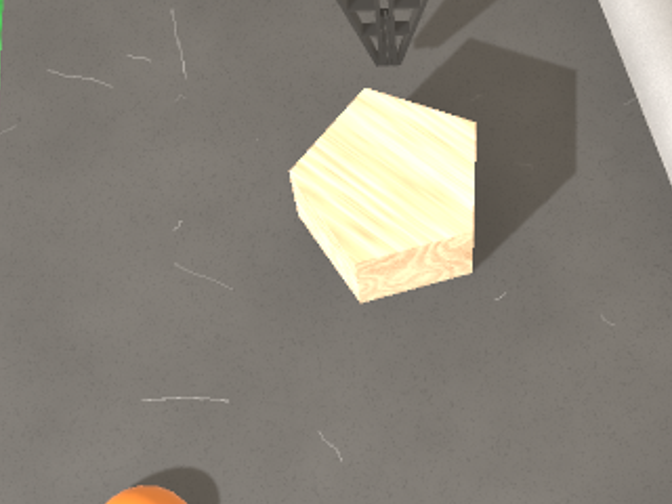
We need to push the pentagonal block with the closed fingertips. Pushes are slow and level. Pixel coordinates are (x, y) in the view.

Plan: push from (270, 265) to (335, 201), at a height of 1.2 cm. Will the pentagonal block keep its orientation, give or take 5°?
No
